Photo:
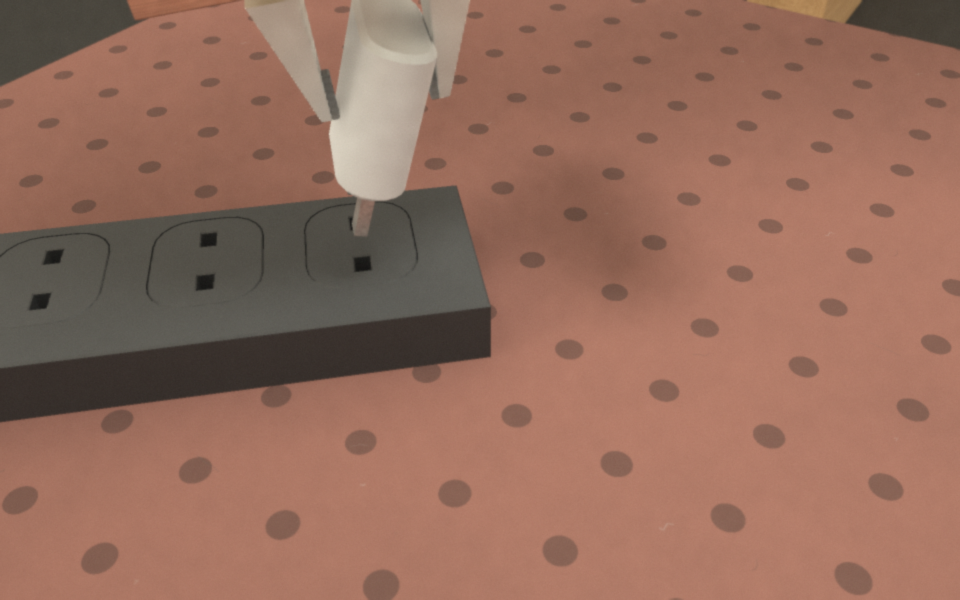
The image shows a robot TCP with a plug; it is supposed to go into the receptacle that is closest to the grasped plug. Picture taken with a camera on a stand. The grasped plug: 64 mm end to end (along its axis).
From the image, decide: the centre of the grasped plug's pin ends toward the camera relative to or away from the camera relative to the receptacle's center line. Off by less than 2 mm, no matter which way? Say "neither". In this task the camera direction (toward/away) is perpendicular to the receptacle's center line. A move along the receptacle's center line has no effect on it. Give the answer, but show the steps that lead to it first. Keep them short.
Tip at (355,210), receptacle at (360,242)
Gap along the axis ≈ 13.8 mm
Pushed straight in, it lands at (359,244)
Its miss has a component of 2.1 px toward the camera
Scale that way ≈ 1.86 px/mm
Offset = 2.1 / 1.86 = 1.1 mm
Answer: neither
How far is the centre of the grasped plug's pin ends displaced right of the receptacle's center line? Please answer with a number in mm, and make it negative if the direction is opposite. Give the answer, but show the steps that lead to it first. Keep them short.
Tip at (355,210), receptacle at (360,242)
Gap along the axis ≈ 13.8 mm
Pushed straight in, it lands at (359,244)
Its miss has a component of 0.4 px left
Scale that way ≈ 3.05 px/mm
Offset = 0.4 / 3.05 = 0.1 mm
Answer: -0.1
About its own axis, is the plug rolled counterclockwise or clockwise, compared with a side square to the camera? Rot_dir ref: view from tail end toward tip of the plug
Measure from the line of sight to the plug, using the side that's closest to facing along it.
Counterclockwise
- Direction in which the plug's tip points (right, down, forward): [-0.25, 0.75, 0.62]
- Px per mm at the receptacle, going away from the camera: 1.9
